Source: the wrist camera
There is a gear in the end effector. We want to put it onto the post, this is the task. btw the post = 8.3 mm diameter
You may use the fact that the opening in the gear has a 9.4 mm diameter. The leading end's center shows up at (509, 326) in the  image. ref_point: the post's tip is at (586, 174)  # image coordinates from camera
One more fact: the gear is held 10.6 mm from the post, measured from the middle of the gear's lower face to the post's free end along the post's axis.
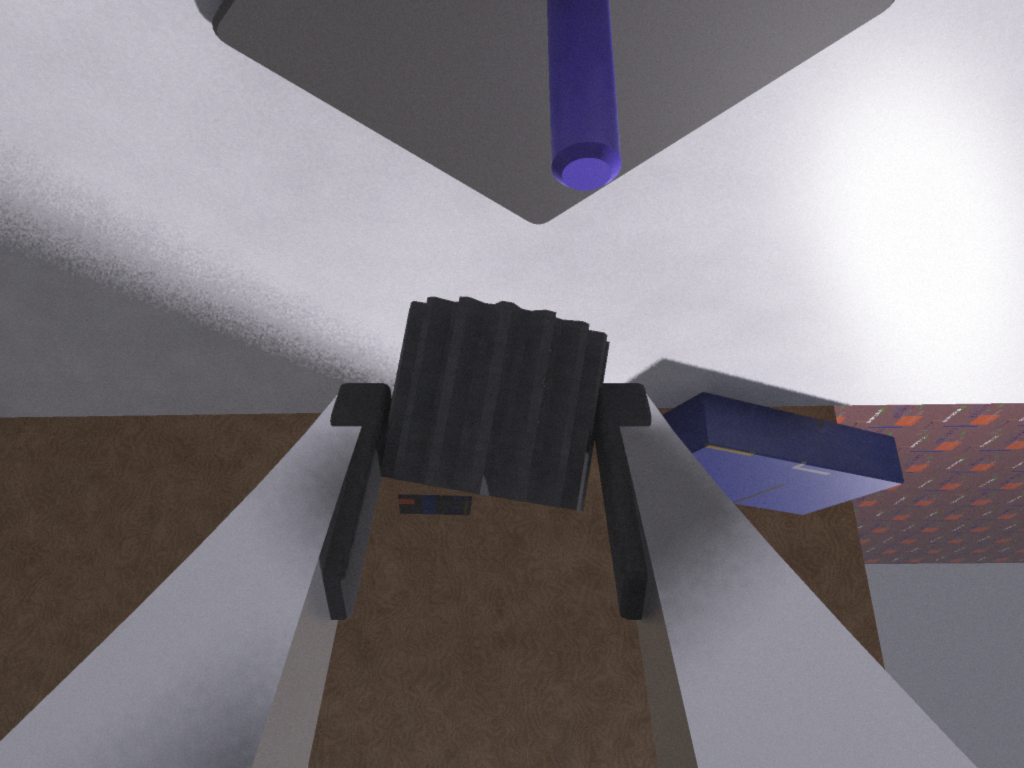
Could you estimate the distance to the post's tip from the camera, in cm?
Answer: 9.4 cm
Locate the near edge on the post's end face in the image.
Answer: (587, 157)
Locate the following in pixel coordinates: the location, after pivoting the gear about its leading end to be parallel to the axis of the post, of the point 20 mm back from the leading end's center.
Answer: (508, 469)
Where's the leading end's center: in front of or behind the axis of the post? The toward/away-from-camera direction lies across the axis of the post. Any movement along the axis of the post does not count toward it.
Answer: Behind
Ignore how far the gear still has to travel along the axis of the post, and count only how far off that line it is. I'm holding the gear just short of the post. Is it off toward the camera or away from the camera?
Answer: It's off away from the camera.
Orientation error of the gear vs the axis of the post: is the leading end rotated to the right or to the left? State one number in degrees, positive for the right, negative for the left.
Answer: 10.6
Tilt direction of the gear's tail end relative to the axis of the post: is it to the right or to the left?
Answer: Left
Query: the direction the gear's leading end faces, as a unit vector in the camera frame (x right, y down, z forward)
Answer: [0.17, -0.98, 0.13]
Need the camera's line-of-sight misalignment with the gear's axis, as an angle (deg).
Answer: 78.1°
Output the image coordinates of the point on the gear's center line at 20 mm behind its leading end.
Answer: (483, 475)
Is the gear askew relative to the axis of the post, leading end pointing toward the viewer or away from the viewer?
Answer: Toward
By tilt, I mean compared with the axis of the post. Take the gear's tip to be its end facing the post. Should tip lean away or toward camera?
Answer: away
